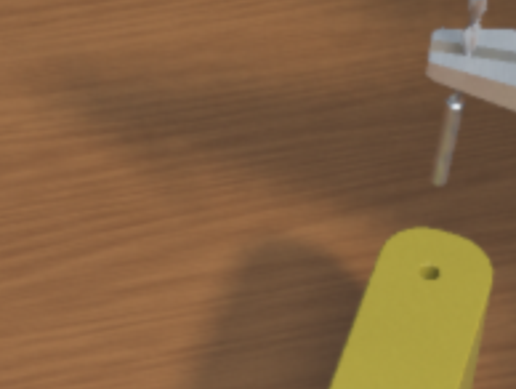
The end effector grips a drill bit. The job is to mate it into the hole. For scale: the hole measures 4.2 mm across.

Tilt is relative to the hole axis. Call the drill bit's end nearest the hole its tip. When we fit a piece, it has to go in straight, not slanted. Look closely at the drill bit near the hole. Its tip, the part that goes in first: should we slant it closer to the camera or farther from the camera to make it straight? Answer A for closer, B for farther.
A

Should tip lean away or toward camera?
toward

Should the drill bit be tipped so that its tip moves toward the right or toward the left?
Its tip should move toward the right.

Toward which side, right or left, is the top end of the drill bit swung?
right

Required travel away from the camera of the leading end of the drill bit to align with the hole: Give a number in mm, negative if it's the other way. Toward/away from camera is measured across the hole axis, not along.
0.4
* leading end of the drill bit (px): (437, 180)
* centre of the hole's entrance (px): (429, 271)
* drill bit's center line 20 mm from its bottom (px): (453, 109)
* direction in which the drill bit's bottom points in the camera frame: [-0.10, 0.78, 0.62]
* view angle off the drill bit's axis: 44°
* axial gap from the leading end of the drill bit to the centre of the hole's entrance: 26.4 mm
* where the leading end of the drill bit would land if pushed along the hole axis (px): (422, 271)
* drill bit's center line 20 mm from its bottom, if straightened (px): (449, 106)
